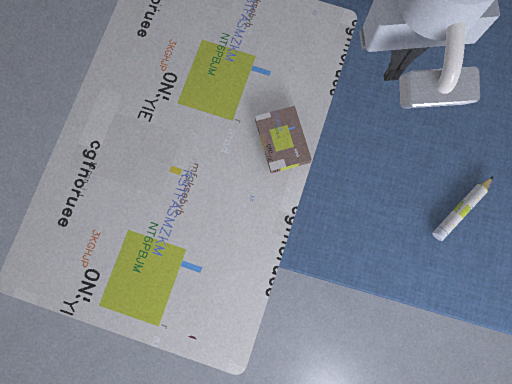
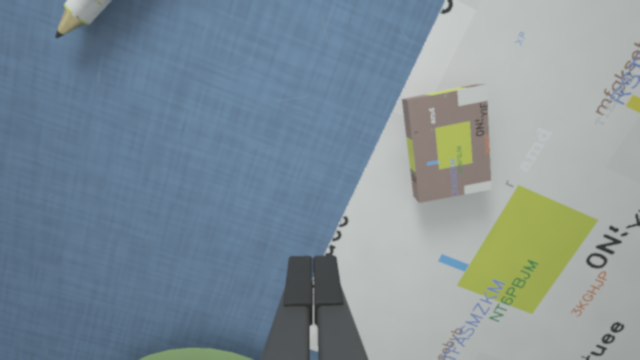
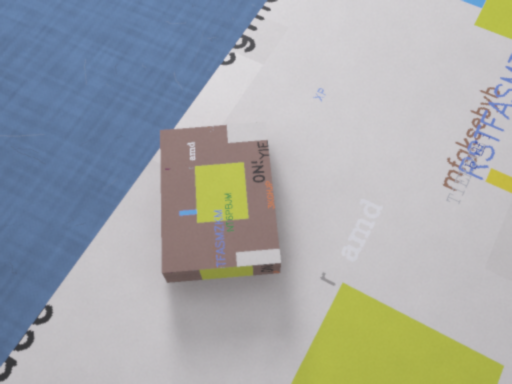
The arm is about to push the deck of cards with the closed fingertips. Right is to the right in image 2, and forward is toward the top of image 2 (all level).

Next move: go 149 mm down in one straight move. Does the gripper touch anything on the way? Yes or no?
No
